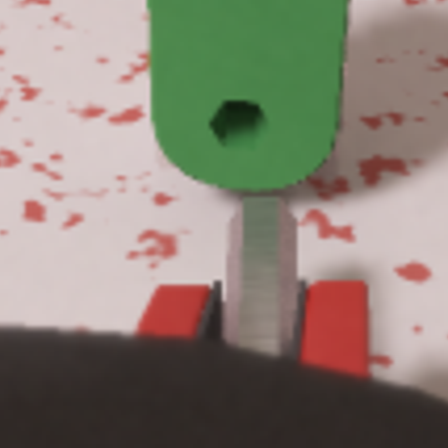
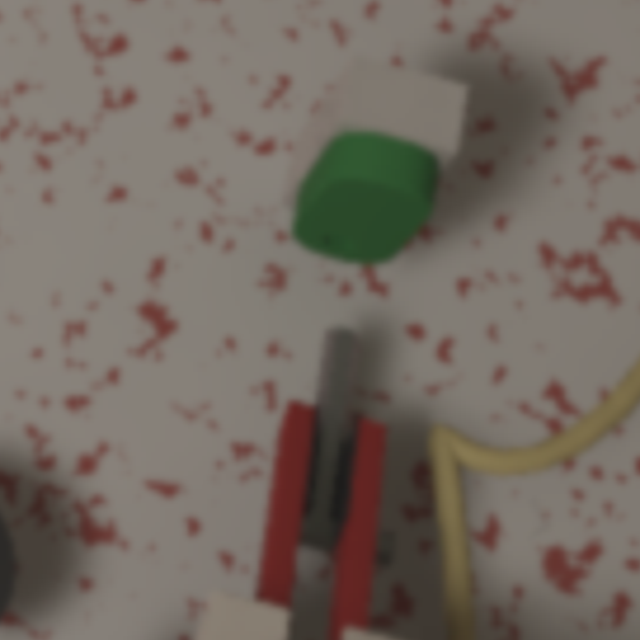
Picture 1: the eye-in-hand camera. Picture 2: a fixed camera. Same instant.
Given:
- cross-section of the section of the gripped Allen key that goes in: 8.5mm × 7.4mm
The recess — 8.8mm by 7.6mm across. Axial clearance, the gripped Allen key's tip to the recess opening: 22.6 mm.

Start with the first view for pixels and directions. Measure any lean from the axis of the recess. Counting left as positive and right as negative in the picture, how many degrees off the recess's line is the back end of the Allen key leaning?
-2°
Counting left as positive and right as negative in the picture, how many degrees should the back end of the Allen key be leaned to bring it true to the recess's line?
2°
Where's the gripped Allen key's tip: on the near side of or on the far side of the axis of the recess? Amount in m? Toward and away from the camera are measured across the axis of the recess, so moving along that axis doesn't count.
0.0008 m to the near side
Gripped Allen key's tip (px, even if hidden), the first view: [263, 218]
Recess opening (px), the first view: [239, 125]
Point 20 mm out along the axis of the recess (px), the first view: [230, 209]
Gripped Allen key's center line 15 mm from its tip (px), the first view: [261, 294]
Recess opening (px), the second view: [340, 243]
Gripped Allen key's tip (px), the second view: [342, 332]
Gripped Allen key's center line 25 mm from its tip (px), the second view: [329, 430]
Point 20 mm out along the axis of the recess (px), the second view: [326, 318]
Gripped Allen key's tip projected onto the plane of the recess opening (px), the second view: [357, 247]
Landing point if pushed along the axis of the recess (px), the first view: [270, 123]
